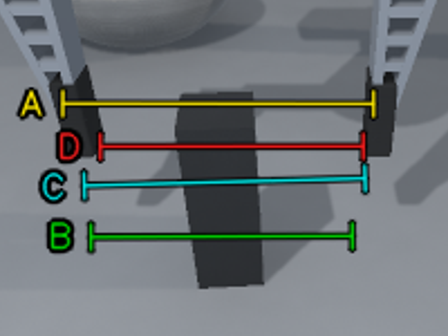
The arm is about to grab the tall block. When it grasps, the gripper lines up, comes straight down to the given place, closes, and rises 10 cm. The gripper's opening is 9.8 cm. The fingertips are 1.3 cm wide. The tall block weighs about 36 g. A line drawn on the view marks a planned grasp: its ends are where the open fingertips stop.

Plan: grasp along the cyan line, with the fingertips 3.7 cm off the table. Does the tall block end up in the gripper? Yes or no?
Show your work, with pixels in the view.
Open fingertips: (84, 185) and (365, 178)
Way in: clear.
The fingers overlap it by 2.9 cm from their tips.
Width at the pads: 2.4 cm
Once gripped, the pads press on it head-on.
Weight: about 36 g
Center of mass: (224, 194), 0.1 cm horizontally from the middle of where it's gripped
The pads can hold that.
Answer: Yes
